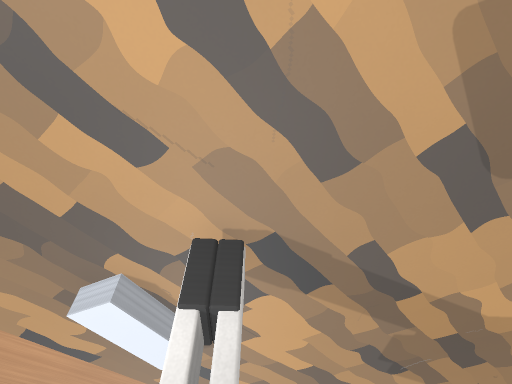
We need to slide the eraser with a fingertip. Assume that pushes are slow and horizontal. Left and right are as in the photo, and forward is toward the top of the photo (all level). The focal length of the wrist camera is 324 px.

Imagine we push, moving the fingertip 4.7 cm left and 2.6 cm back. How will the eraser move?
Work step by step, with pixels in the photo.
The push goes from (219, 260) to (97, 302).
In the photo, it goes mostly left.
The center of mass is at (143, 326). Projected to the push's height, it's at (142, 330).
The push's line passes above the center of mass.
Pushing left, above the center of mass, turns it counterclockwise.
Answer: It slides, and turns counterclockwise by about 35° (seen from above).
